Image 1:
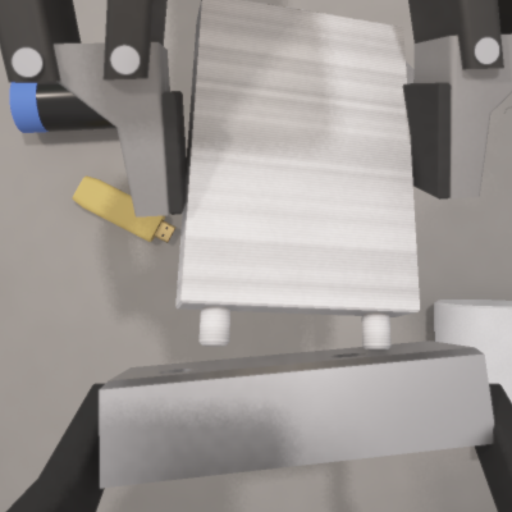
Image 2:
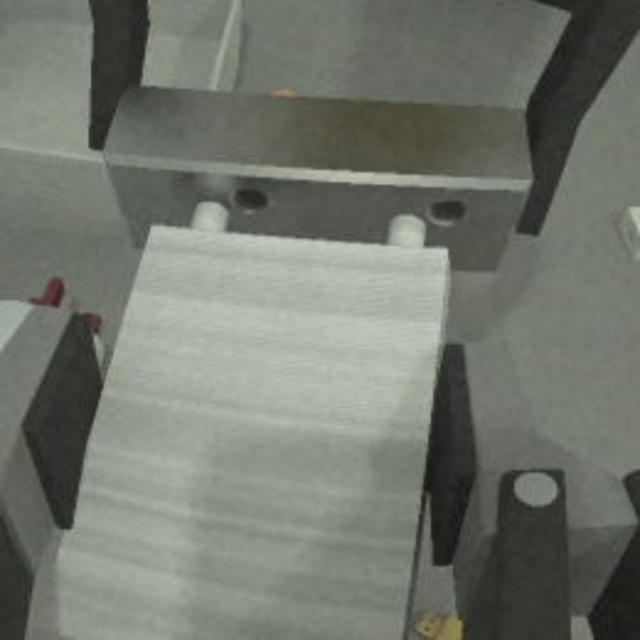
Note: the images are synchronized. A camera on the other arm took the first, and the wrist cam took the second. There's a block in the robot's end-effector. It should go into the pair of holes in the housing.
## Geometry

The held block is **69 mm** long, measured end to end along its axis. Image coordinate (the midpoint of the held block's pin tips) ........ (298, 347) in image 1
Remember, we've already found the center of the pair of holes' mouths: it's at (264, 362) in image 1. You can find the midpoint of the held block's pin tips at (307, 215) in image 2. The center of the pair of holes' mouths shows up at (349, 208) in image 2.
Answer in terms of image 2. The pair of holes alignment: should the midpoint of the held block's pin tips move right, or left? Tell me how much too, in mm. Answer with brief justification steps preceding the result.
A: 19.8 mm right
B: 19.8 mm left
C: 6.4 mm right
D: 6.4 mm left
Tip at (307, 215), pair of holes at (349, 208)
Gap along the axis ≈ 2.2 mm
Pushed straight in, it lands at (309, 204)
Its miss has a component of 40.8 px left
Scale that way ≈ 6.42 px/mm
Offset = 40.8 / 6.42 = 6.4 mm
So: C
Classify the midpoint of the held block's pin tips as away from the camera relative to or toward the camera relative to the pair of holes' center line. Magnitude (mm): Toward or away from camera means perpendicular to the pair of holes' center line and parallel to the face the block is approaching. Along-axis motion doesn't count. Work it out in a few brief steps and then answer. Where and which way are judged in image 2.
Image 2: tip at (307, 215), pair of holes at (349, 208)
Image 1: tip at (298, 347), pair of holes at (264, 362)
Let g be the gap along the axis, d the offset away from image 2's camera, and s the offset to the right in image 2
s ≈ -6.3 mm
In image 2 it looks 1.4 mm out along the axis: 0.82 g + 0.57 d + 0.02 s = 1.4
In image 1 it looks 2.2 mm out along the axis: 1.0 g + 0.09 d = 2.2
Solving: g = 2.3 mm, d = -0.6 mm
So: 0.6 mm toward
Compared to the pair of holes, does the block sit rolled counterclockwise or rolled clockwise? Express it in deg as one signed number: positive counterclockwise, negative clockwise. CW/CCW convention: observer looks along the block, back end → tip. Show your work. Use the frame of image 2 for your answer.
Across its tip, its midline runs from (198, 206) to (425, 222)
Matched to the pair of holes, that would run from (194, 197) to (424, 231)
So it's rolled about 9° counterclockwise
So: 9
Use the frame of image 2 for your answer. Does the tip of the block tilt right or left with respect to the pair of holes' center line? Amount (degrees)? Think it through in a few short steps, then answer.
Tip at (307, 215)
50 mm back along its center line: (242, 540)
If it were straight, that would be at (278, 539)
The difference has a component of 37.7 px left
At about 7.99 px/mm, that's 37.7 / 7.99 = 4.7 mm
Its back end leans asin(4.7 / 50) = 5° that way, so its tip points right
So: 5 degrees right
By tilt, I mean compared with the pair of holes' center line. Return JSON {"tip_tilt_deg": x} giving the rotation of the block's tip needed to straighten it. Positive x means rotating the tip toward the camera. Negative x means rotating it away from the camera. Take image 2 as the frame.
{"tip_tilt_deg": -6}
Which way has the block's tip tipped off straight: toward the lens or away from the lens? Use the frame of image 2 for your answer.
Toward the lens, by 6°.
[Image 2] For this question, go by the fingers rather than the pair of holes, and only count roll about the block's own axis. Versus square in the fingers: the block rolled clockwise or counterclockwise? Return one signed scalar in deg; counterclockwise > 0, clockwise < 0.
10
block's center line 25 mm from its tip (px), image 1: (299, 215)
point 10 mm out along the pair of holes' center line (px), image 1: (261, 307)
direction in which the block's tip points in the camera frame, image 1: [-0.01, 0.95, -0.32]
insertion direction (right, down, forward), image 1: [0.08, 0.97, -0.21]
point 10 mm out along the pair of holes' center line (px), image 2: (346, 263)
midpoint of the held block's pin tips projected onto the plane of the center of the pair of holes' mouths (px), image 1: (299, 360)
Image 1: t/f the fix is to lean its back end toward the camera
true
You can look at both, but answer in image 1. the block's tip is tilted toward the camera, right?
yes
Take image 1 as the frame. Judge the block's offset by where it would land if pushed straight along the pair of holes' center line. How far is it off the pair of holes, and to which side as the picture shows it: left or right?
6.4 mm to the right
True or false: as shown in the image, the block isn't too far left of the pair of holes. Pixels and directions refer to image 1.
True
